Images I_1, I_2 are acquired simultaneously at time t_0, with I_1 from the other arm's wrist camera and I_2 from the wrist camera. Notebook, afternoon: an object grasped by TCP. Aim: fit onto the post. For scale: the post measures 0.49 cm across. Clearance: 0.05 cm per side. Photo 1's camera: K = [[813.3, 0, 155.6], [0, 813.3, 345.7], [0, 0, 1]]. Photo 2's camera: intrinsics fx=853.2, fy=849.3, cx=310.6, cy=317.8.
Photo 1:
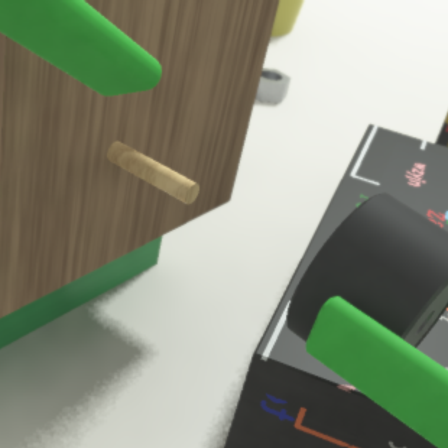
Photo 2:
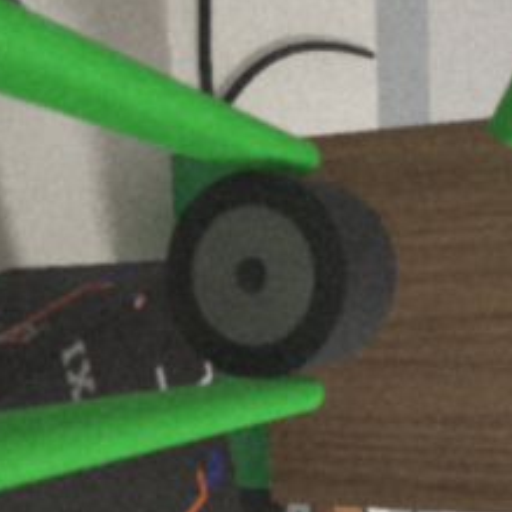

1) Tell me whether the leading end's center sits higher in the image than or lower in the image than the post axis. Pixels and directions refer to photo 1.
higher
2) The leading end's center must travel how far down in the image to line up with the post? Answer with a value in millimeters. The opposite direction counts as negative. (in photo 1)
2
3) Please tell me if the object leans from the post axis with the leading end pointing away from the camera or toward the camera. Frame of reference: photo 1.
toward
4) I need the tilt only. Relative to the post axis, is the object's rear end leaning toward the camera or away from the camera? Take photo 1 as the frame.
away
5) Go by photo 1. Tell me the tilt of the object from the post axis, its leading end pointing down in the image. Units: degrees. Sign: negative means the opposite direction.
-5.8
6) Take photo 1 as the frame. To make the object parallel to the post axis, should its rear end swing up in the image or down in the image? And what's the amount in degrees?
5.8° up
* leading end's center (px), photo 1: (336, 261)
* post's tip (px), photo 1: (192, 194)
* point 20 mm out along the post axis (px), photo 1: (266, 235)
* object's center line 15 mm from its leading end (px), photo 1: (399, 305)
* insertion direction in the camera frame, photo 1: [-0.75, -0.50, 0.42]
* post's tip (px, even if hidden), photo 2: (358, 273)
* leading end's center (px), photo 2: (312, 273)
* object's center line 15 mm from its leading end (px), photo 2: (269, 275)
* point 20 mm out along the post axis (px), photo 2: (328, 274)
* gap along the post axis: 36 mm
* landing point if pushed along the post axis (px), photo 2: (370, 271)
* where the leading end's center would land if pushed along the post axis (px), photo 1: (193, 184)
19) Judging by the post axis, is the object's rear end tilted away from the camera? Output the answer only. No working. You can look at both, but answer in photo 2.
yes
